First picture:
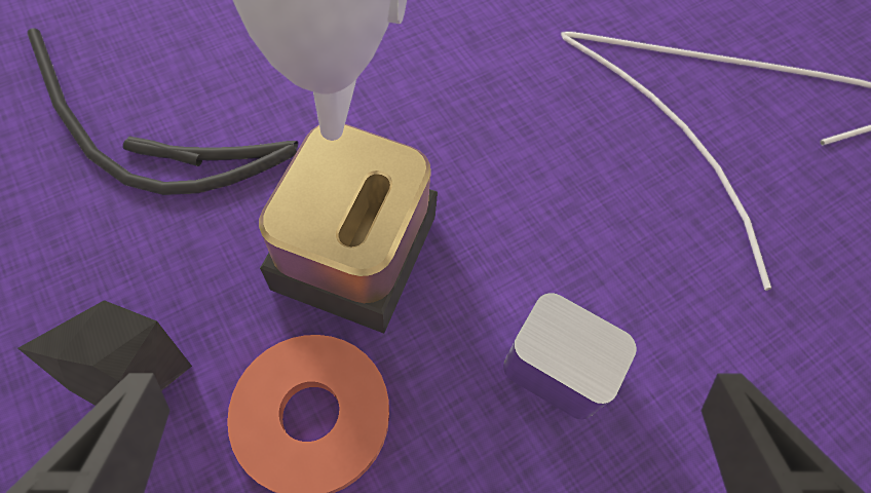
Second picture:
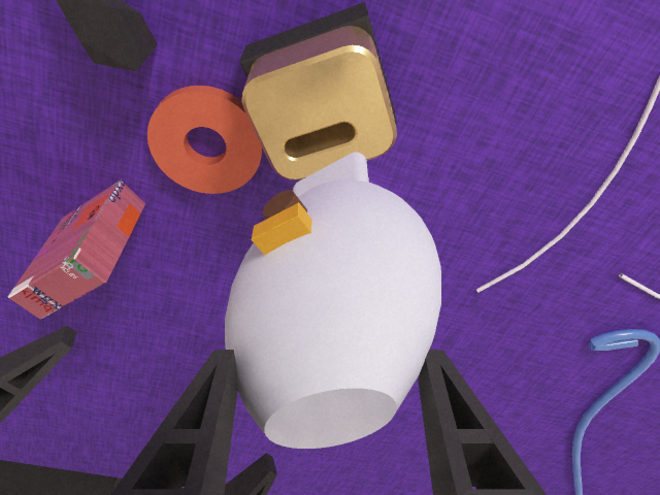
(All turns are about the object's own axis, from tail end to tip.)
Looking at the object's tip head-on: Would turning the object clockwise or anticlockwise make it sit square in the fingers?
Anticlockwise
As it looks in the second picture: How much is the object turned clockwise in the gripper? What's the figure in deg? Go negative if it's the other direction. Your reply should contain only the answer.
-31.4
